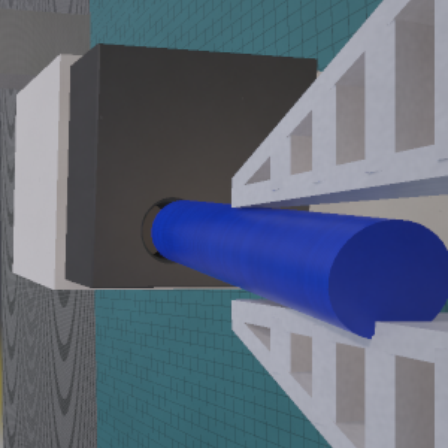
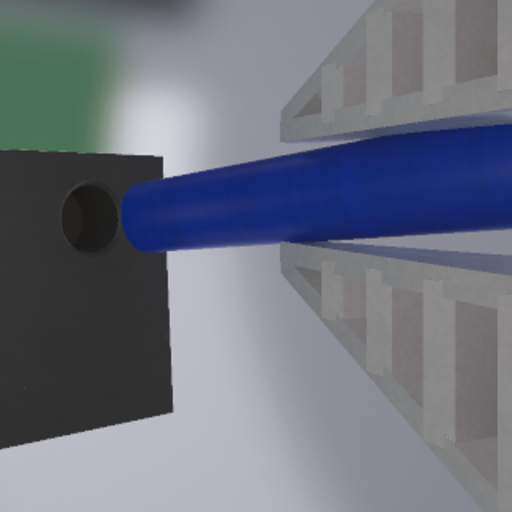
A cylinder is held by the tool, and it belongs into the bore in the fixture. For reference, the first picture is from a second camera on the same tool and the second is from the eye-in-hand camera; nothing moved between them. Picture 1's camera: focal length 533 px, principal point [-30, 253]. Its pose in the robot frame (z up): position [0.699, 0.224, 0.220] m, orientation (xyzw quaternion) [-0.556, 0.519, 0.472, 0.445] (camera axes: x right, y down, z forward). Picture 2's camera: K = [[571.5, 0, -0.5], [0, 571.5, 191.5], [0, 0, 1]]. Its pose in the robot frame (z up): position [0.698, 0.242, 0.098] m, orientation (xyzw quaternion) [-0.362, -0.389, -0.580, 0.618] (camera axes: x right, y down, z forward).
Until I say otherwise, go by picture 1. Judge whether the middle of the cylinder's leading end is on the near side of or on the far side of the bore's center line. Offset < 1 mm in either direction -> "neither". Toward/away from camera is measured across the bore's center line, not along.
near side
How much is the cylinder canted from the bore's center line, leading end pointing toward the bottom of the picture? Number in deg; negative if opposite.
-4
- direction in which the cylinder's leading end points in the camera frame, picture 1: [0.01, -0.14, 0.99]
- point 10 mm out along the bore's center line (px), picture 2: [126, 217]
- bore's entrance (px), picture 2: [92, 218]
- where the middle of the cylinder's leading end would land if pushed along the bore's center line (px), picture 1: [156, 230]
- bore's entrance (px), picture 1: [172, 230]
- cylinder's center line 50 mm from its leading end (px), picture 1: [373, 277]
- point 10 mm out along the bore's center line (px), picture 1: [199, 231]
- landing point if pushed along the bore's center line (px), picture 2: [108, 218]
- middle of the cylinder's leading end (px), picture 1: [182, 231]
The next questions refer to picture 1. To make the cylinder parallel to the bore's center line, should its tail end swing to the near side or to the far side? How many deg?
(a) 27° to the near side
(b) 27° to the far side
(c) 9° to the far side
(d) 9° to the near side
c
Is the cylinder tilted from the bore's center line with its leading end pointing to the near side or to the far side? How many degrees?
far side, 9°
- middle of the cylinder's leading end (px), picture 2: [144, 217]
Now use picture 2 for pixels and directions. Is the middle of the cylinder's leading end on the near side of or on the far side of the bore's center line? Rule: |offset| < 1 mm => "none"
far side
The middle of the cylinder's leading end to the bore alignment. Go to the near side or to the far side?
near side
